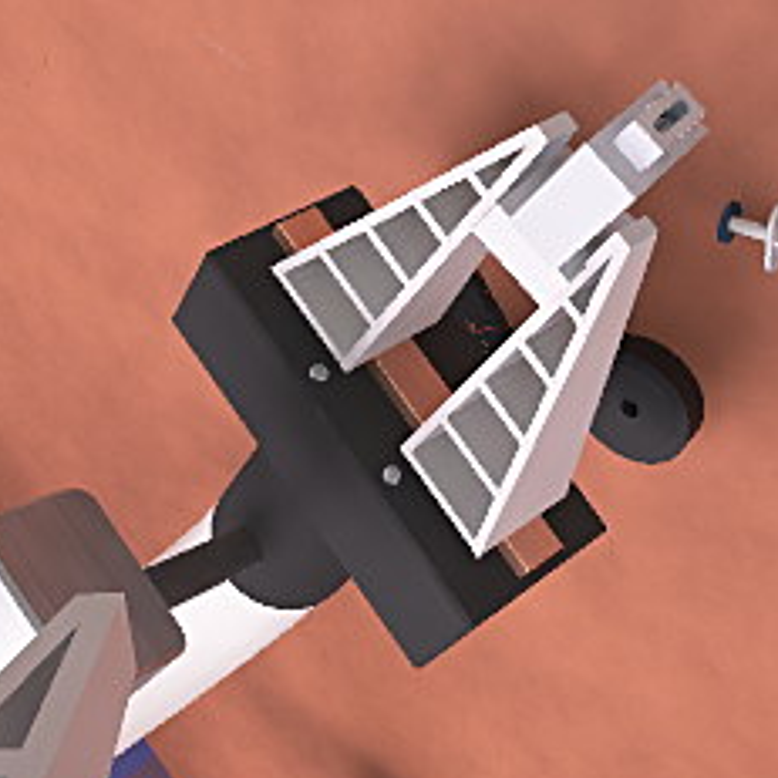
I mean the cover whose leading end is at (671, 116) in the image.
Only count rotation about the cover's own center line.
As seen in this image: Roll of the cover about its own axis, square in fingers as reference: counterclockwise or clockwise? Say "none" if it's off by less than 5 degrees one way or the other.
counterclockwise

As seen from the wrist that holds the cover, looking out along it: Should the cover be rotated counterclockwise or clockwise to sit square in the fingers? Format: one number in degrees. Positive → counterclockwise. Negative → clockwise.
10

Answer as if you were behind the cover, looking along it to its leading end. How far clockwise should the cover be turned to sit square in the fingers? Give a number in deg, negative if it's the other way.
-10
